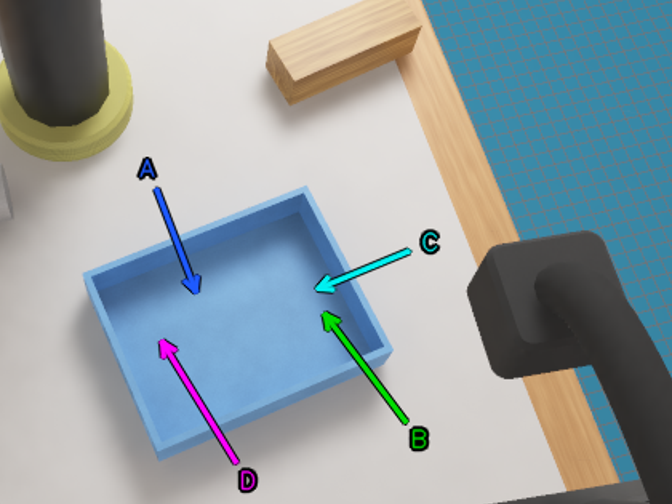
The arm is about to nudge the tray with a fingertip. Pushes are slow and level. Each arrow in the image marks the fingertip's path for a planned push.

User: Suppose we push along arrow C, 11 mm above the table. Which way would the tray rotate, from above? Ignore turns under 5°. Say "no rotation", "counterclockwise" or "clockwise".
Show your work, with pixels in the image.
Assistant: The push goes from (408, 251) to (318, 288).
In the image, it goes mostly left.
The center of mass is at (234, 322).
The push's line passes through the center of mass.
Pushing left, through the center of mass, slides it with almost no turn.
Answer: no rotation
